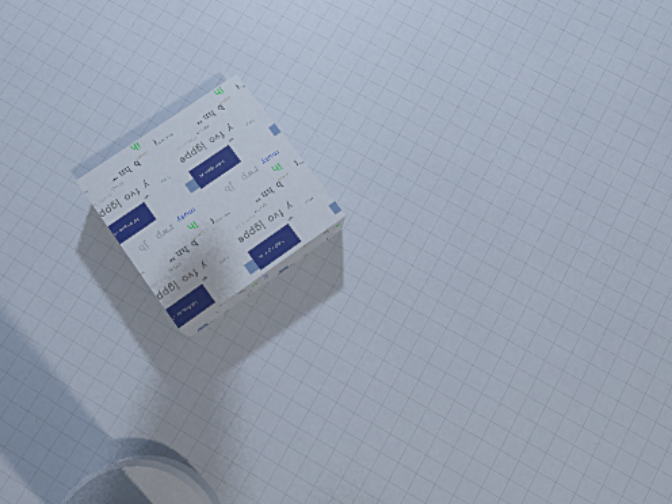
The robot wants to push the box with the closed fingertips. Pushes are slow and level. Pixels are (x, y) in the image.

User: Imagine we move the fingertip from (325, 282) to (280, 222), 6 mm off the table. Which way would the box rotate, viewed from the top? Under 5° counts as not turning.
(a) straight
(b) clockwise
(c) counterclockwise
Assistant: c
